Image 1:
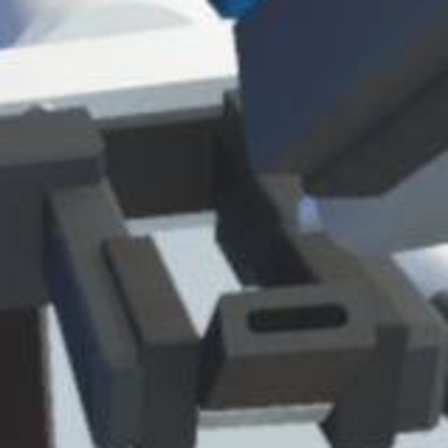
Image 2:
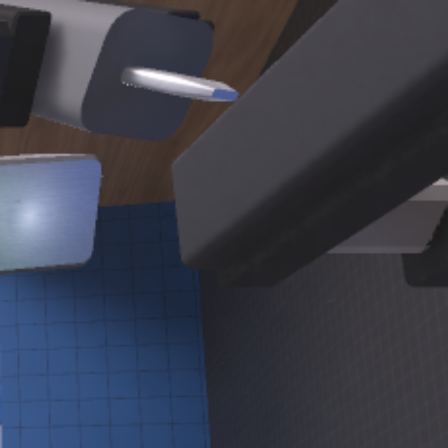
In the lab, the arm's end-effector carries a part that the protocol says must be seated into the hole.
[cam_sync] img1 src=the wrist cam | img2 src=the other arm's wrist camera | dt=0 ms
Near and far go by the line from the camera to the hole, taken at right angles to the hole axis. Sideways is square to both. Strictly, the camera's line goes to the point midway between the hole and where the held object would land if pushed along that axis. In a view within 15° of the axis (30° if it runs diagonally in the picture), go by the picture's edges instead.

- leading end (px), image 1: x=319, y=225
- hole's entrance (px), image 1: x=296, y=318
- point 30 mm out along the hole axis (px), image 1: x=371, y=177
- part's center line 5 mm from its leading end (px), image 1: x=347, y=204
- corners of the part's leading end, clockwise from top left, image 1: x=295, y=222, x=339, y=216, x=343, y=227, x=298, y=234
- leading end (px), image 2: x=225, y=94
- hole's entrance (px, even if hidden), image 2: x=271, y=152
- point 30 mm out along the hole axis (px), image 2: x=171, y=86
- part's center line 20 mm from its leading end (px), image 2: x=127, y=73
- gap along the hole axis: 17.1 mm
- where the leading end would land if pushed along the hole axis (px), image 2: x=288, y=133
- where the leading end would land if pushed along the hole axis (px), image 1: x=281, y=300

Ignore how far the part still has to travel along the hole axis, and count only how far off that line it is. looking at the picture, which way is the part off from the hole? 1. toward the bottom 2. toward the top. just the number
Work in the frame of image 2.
2

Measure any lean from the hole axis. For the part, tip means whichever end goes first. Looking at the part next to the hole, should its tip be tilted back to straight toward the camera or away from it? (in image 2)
Its tip should be tilted back toward the camera.

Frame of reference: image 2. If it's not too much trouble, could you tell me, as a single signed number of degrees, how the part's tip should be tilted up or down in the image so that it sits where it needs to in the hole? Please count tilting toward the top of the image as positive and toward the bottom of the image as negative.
-12°

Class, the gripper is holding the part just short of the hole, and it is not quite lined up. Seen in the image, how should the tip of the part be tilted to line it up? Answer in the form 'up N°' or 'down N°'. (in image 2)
down 12°

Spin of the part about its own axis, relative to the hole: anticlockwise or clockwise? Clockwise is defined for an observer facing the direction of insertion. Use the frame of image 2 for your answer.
anticlockwise

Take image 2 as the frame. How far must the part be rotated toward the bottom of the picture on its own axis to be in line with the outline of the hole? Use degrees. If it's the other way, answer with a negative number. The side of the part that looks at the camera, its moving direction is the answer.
10

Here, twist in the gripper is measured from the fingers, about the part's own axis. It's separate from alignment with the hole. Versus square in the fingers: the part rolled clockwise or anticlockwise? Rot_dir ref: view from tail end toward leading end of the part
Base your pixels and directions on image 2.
anticlockwise

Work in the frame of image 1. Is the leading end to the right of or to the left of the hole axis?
left

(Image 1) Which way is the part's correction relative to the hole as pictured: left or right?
Right
